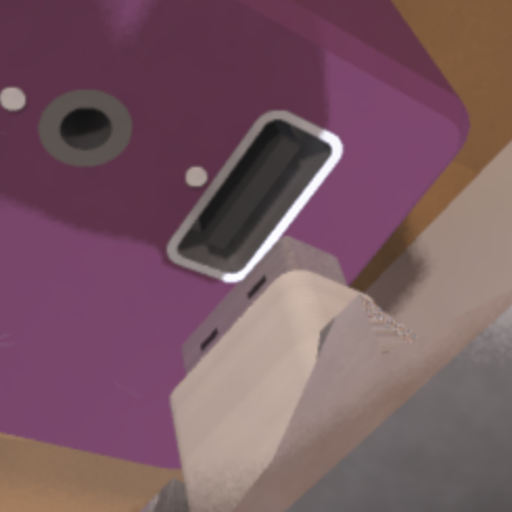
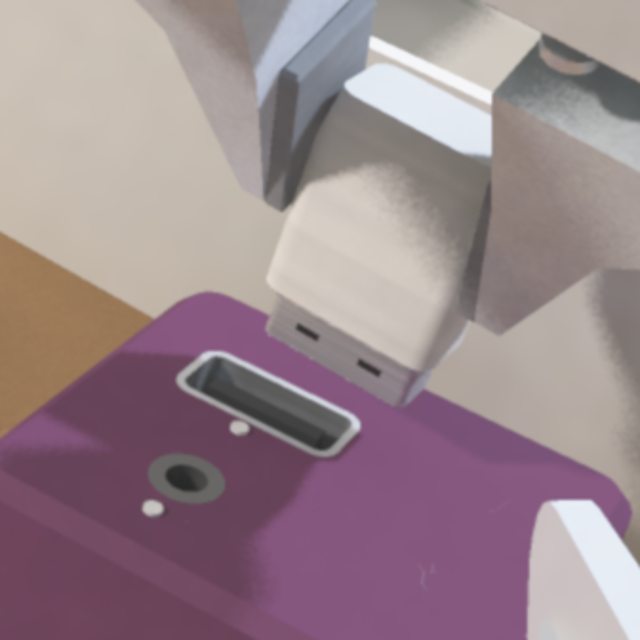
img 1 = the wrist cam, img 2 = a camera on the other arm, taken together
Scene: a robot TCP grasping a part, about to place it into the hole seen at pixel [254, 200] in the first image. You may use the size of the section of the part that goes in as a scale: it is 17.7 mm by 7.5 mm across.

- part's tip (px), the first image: [258, 304]
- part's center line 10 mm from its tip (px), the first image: [278, 379]
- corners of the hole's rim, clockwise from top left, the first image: [272, 114], [338, 146], [238, 277], [171, 253]
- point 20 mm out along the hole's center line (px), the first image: [306, 333]
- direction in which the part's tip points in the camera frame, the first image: [-0.29, -0.69, 0.66]
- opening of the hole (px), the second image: [268, 402]
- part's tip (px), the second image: [345, 357]
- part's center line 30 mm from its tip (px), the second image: [437, 122]
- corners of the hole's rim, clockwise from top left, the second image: [180, 382], [215, 353], [356, 421], [324, 454]
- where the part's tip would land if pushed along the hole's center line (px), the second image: [328, 417]
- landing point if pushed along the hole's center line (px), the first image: [240, 253]
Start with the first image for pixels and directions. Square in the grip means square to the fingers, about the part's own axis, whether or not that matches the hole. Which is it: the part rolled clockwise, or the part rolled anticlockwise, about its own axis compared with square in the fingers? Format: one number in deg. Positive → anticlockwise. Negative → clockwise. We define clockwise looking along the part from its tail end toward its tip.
+1.2
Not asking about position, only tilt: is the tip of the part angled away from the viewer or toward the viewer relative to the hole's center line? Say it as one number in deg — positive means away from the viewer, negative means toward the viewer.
-2.9
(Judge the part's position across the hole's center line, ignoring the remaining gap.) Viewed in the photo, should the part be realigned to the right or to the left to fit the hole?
Right
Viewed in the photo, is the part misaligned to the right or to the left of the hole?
Left
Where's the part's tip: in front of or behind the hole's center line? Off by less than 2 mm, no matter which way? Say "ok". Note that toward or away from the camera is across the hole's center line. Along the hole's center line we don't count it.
behind
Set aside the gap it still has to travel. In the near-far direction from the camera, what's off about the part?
It's too far from the camera.
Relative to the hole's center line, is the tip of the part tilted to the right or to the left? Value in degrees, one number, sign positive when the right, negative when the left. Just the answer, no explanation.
+3.2
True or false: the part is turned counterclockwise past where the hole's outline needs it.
False
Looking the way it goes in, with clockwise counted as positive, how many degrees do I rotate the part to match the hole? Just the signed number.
-1.6
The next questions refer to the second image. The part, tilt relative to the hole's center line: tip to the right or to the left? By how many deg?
left, 4.2°
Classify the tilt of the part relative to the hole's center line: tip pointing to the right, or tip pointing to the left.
left
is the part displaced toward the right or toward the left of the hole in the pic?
toward the right
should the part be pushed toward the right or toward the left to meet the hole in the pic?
toward the left
